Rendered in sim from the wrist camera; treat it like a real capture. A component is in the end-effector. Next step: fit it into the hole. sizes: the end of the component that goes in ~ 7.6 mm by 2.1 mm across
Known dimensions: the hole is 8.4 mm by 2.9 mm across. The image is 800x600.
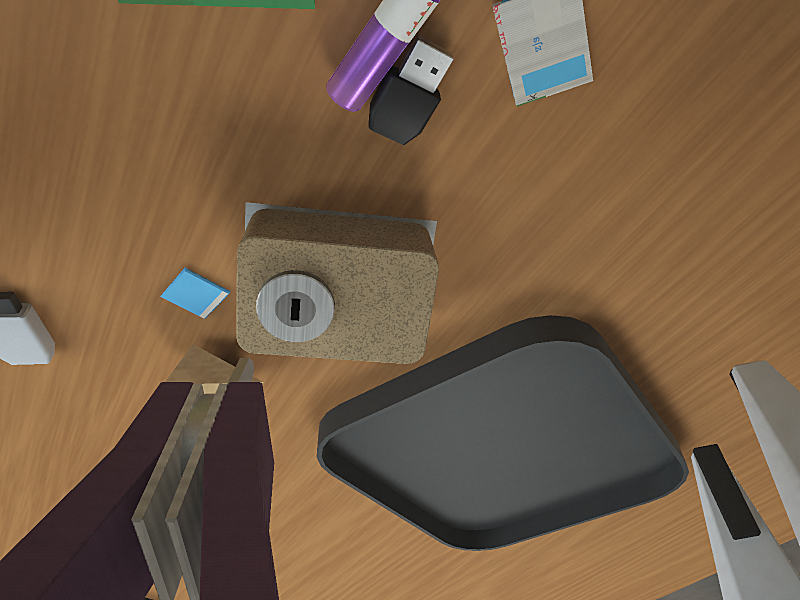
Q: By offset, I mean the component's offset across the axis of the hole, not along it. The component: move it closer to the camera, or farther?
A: Farther
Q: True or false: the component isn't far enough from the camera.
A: True
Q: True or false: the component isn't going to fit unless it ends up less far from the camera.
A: False
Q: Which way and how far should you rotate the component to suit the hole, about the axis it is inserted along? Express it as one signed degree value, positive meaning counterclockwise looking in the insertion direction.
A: -7°
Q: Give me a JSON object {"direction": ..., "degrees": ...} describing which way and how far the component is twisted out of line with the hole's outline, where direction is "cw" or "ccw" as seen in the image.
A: {"direction": "ccw", "degrees": 7}
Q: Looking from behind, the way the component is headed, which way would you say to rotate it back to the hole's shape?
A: Clockwise.
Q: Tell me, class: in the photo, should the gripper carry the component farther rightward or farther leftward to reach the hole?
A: It should carry it farther rightward.
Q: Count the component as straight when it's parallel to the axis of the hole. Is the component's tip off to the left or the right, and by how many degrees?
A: The right, 5°
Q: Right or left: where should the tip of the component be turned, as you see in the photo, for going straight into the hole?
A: left
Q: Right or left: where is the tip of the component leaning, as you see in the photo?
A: right
